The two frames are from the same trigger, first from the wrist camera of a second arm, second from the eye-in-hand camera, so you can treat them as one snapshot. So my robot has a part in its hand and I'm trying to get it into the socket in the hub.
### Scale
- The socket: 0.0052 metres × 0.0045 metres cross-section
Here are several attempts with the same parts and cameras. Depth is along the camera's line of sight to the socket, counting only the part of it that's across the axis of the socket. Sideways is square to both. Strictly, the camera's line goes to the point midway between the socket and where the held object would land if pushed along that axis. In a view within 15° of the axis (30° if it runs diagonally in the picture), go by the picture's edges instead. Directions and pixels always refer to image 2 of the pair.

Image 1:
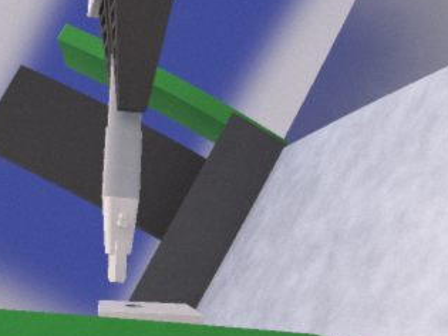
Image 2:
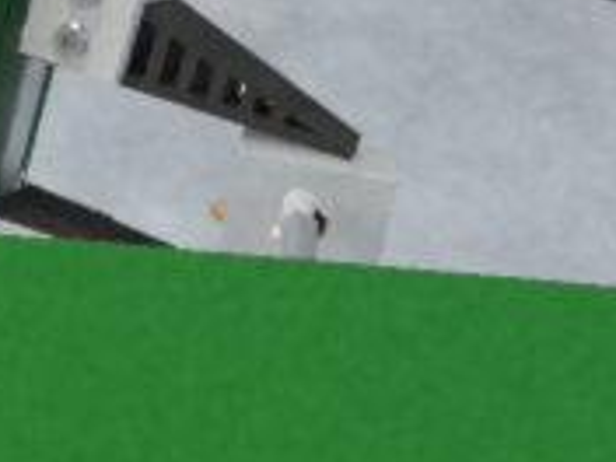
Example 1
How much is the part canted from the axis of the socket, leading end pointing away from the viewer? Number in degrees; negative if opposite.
0

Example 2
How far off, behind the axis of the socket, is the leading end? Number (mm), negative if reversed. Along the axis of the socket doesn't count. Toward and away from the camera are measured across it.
-5.0

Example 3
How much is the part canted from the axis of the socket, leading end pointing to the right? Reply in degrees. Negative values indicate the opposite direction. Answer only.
-1

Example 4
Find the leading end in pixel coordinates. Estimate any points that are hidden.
(298, 201)

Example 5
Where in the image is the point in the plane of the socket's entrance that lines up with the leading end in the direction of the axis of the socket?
(300, 190)

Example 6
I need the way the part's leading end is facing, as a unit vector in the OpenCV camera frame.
[0.06, -0.32, 0.94]

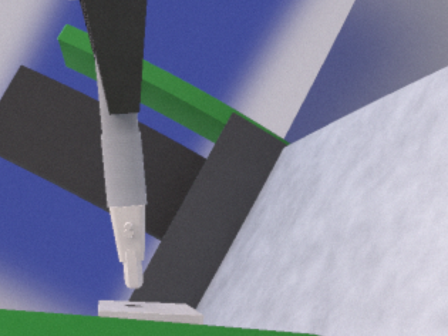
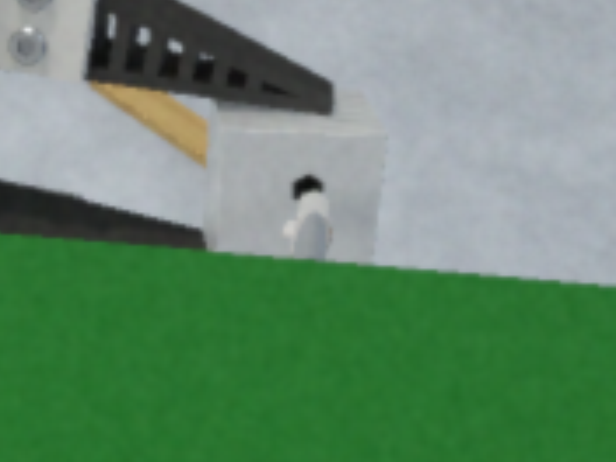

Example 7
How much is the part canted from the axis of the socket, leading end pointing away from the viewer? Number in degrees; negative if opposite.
13

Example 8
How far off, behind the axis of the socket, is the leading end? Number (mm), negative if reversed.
0.0

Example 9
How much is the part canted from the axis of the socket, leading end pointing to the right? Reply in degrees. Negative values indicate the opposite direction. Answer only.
7

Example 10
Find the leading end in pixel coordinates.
(313, 204)

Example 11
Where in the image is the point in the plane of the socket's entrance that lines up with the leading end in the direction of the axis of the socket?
(307, 190)

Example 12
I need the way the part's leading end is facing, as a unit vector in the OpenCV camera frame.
[0.09, -0.32, 0.94]

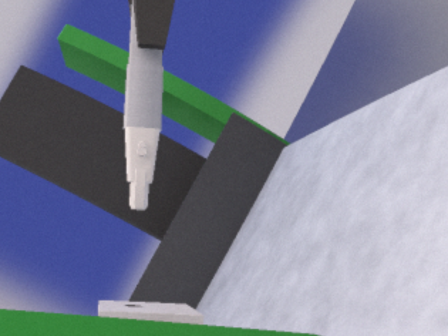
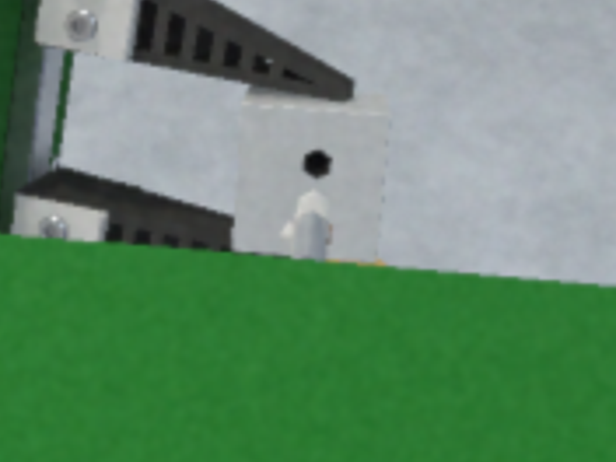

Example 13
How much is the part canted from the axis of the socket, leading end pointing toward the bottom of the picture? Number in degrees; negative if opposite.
0

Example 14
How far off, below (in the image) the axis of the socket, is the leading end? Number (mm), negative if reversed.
0.0

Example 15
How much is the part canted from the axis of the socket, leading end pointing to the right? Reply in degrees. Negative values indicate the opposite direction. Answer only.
0

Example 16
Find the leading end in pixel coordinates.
(313, 204)

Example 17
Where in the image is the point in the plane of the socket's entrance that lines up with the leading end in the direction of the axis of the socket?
(317, 164)

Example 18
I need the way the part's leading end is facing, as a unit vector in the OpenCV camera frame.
[0.09, -0.32, 0.94]
